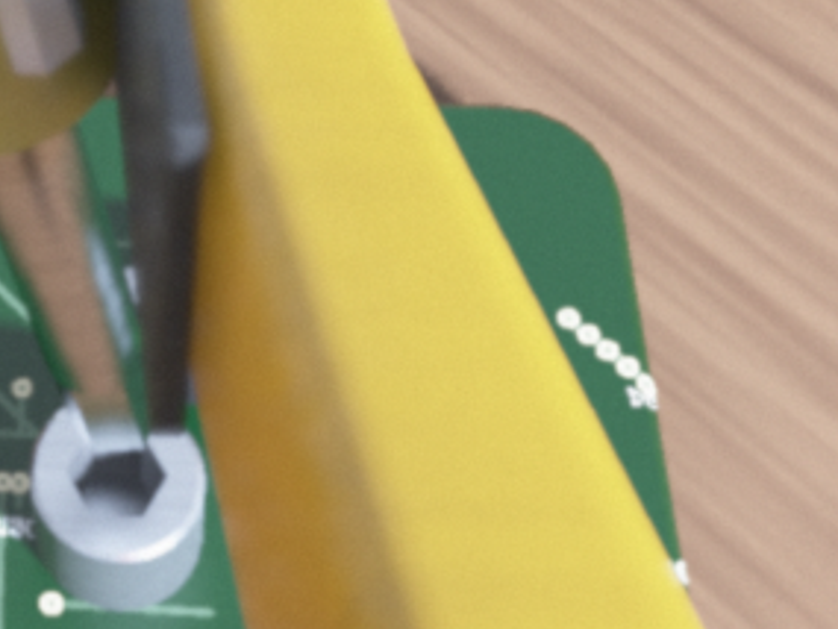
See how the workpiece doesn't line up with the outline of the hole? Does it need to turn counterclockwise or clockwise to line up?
clockwise
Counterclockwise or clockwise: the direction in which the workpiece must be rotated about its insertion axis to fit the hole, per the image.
clockwise
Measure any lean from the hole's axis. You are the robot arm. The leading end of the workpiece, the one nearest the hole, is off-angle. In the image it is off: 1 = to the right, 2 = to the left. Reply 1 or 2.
1
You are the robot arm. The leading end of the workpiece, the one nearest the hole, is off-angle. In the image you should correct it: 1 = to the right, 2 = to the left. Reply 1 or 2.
2
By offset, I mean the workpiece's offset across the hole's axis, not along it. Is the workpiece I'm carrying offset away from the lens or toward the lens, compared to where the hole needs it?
It's offset away from the lens.
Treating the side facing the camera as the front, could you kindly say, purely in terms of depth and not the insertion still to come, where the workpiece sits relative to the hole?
Behind it
